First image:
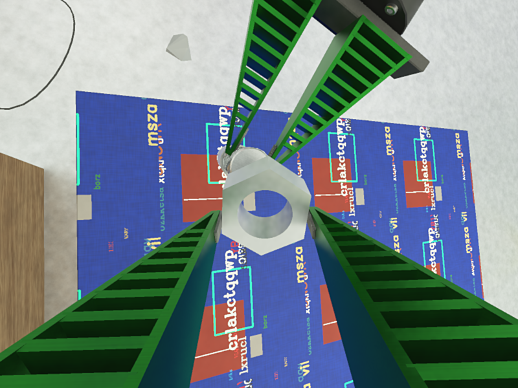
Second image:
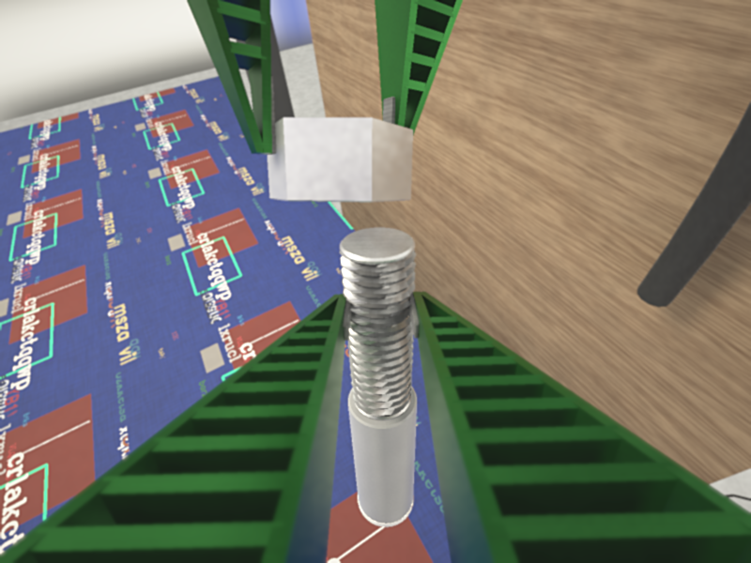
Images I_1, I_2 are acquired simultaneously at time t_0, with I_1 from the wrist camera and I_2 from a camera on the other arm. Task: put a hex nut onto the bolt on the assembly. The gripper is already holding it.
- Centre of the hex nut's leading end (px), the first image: (264, 196)
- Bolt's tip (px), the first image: (251, 168)
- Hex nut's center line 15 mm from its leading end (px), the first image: (264, 212)
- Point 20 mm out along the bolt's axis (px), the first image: (259, 172)
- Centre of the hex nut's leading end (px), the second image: (339, 199)
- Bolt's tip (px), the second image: (377, 241)
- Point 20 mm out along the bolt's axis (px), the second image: (374, 161)
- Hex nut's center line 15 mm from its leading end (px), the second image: (338, 138)
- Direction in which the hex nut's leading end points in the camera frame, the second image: [-0.01, 0.97, 0.25]
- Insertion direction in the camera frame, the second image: [0.03, 0.85, 0.52]
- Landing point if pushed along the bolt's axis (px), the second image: (342, 230)
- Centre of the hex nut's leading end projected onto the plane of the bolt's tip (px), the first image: (260, 193)

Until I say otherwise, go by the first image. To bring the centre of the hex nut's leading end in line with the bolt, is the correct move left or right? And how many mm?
Left, 4.3 mm

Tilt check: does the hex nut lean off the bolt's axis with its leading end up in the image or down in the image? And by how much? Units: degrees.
Up, 14°

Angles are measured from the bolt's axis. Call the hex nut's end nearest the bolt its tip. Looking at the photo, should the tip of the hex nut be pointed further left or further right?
It should be pointed further left.

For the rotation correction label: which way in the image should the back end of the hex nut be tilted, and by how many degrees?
Right, 11°

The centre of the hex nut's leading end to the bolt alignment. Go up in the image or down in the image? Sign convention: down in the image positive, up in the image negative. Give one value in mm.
-11.5

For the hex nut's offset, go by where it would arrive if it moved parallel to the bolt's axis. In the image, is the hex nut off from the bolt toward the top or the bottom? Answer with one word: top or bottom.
bottom

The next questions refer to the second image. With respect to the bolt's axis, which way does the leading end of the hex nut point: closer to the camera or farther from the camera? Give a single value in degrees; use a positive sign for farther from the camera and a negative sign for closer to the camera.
-17

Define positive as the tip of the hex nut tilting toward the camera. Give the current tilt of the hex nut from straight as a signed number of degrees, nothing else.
17

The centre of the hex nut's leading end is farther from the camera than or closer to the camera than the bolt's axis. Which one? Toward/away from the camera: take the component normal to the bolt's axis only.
Farther

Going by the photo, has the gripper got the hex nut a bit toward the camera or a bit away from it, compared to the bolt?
A bit away from the camera, 8.3 mm.
